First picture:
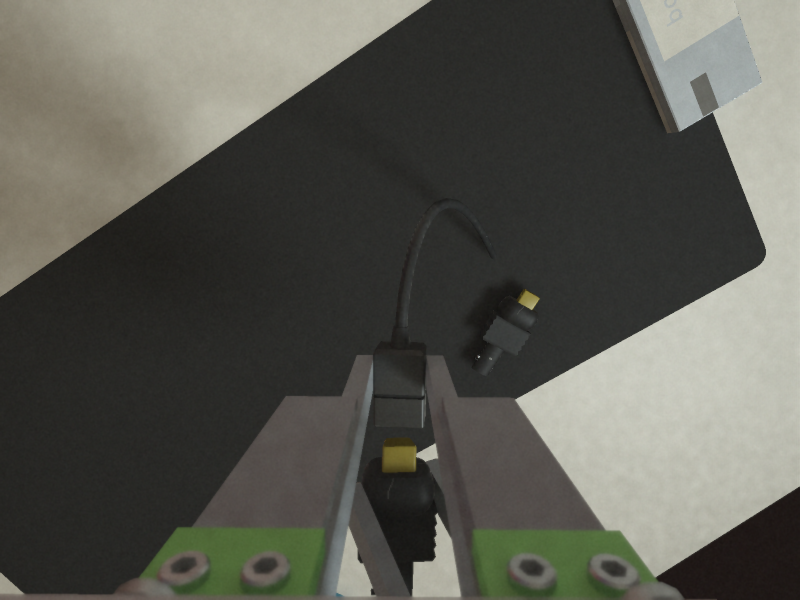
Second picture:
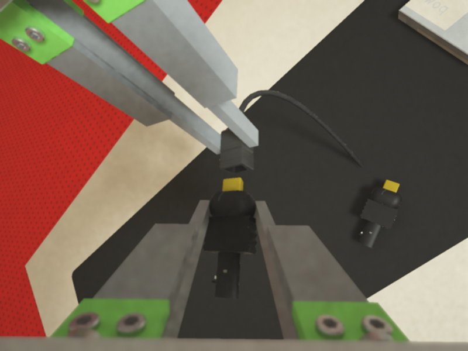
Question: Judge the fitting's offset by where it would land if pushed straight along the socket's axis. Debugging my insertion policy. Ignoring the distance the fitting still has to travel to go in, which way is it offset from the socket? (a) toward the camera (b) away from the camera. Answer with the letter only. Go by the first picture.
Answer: a
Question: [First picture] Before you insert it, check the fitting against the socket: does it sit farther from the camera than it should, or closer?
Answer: Closer
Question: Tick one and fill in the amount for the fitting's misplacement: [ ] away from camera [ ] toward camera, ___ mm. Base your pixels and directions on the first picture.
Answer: Toward camera, 2 mm
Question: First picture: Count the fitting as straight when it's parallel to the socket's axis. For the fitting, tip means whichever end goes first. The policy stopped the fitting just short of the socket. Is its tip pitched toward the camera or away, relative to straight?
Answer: Its tip is pitched away from the camera.
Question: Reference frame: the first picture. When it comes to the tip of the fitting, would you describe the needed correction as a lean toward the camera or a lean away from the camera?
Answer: Toward
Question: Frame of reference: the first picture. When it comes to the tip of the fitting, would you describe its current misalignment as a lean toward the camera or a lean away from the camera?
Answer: Away
